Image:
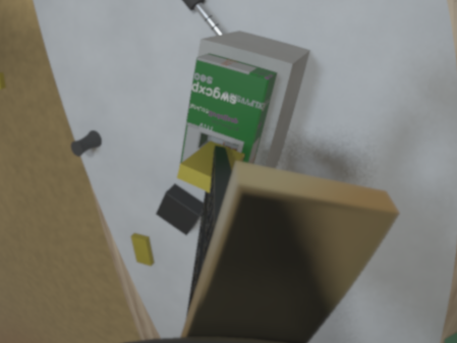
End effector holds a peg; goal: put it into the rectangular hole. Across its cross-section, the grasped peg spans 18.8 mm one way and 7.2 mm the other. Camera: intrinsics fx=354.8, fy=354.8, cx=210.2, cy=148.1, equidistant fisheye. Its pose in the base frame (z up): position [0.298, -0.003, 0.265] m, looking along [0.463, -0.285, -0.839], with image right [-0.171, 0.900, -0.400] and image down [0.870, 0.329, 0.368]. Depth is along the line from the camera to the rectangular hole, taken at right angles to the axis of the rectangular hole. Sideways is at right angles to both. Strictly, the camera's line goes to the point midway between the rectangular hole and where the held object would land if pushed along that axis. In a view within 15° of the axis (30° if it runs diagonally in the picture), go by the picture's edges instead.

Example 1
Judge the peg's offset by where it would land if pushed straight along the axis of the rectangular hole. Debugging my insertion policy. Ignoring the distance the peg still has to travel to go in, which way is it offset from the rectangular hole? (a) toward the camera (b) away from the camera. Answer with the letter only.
a
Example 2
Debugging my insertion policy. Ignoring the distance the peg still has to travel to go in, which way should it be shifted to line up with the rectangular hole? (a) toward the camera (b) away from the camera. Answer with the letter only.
b
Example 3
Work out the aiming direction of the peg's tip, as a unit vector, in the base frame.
[0.08, -0.02, -1.00]
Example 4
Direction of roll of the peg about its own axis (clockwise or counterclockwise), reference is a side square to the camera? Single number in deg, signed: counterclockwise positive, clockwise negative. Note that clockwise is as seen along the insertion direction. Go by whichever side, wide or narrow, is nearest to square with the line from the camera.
26.8
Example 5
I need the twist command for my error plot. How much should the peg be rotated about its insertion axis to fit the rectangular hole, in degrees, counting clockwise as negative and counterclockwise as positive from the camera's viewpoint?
2.9°
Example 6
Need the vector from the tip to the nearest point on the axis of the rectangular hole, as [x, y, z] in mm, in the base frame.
[0.2, -6.1, 0.0]
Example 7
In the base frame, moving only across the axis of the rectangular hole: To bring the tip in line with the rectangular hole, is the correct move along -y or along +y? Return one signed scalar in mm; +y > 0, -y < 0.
-6
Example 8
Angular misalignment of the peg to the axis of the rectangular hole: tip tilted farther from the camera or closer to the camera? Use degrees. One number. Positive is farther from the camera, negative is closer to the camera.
4.8
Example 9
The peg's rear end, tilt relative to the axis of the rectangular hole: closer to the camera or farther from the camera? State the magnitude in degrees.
Closer, 4.8°
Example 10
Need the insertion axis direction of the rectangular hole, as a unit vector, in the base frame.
[0.00, 0.00, -1.00]
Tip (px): (225, 153)
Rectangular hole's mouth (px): (217, 147)
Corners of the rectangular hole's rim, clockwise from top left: (200, 132), (237, 146), (233, 161), (197, 148)
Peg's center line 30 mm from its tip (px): (202, 175)
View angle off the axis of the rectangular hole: 32.0°
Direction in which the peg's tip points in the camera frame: [0.37, -0.30, 0.88]
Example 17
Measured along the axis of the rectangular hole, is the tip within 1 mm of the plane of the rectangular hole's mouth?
No
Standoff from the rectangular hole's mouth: 4 mm
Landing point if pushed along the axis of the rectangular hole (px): (228, 150)
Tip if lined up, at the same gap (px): (214, 149)
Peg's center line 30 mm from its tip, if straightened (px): (200, 179)
